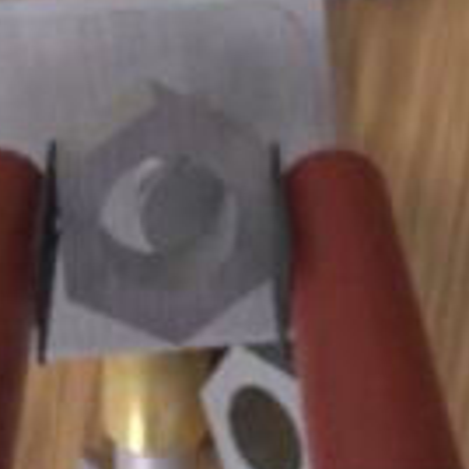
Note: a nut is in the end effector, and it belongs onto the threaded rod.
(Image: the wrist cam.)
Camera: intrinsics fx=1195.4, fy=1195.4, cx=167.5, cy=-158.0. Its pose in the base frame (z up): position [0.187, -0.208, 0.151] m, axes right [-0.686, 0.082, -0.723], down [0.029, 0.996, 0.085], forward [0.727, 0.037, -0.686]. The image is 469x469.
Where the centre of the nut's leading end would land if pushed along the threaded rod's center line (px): (155, 176)
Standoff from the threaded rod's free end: 5 mm
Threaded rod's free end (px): (193, 218)
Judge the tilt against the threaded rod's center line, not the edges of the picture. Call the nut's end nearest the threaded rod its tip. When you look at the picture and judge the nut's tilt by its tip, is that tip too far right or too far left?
The tip is too far left.
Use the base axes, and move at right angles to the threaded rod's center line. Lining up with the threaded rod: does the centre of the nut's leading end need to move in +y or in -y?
+y
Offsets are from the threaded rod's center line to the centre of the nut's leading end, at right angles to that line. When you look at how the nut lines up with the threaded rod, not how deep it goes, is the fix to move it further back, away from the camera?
Yes
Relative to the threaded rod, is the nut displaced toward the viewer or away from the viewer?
Toward the viewer
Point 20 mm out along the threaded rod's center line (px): (199, 277)
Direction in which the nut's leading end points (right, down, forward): [-0.13, -0.02, 0.99]
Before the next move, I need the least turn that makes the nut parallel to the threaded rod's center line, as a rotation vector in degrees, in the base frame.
[0, 7, 0]
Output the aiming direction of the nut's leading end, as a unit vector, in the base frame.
[0.81, 0.00, -0.59]
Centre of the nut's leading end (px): (155, 189)
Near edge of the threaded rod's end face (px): (191, 165)
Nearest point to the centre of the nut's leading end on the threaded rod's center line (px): (195, 233)
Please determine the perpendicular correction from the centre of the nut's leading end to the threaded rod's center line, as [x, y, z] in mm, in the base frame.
[-3.2, 6.2, -3.4]
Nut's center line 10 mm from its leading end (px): (165, 214)
